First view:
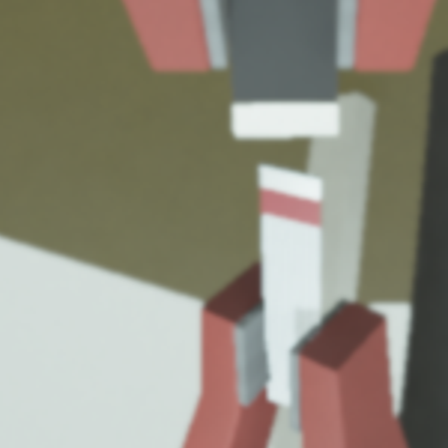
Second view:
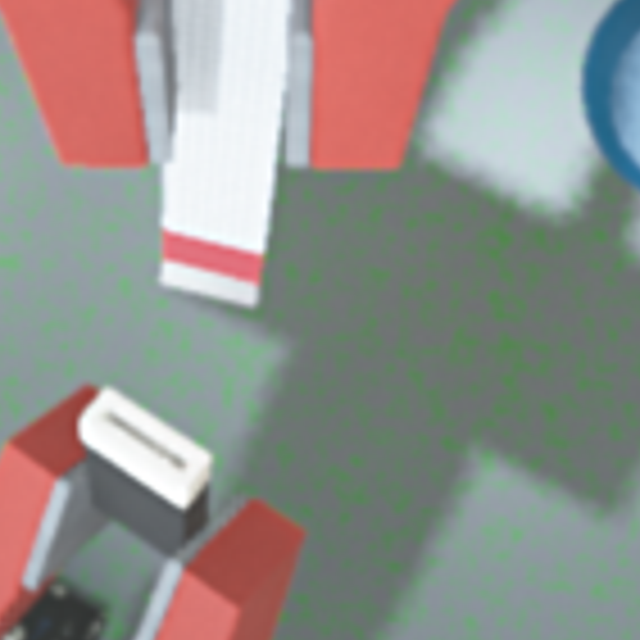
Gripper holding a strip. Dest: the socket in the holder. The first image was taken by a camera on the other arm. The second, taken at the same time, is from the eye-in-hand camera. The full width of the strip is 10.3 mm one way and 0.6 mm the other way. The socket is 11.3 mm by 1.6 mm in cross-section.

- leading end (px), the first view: (290, 172)
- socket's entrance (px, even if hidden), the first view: (287, 126)
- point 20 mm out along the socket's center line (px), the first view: (291, 236)
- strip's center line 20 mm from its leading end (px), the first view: (291, 265)
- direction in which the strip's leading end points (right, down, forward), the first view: [0.00, -0.88, -0.47]
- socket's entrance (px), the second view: (145, 437)
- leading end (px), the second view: (209, 291)
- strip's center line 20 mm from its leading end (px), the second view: (218, 178)
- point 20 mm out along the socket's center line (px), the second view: (141, 346)
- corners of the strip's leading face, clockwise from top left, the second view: (163, 277), (256, 301), (254, 306), (162, 282)
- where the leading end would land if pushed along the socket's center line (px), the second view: (206, 366)
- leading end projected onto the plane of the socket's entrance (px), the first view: (287, 85)
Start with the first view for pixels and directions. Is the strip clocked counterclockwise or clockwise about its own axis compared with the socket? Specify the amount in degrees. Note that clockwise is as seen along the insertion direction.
counterclockwise, 20°
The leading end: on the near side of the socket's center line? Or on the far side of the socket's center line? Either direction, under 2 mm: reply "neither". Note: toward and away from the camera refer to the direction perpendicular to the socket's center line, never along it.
far side
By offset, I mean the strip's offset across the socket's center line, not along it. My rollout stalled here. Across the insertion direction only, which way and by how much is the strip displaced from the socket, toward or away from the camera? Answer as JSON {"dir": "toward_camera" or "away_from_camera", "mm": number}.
{"dir": "away_from_camera", "mm": 11.3}
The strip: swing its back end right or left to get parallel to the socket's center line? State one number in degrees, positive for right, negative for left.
1
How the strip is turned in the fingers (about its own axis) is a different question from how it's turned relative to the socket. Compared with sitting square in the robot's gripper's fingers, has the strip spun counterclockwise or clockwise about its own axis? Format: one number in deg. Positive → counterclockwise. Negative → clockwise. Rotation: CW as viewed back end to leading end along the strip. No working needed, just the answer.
-14
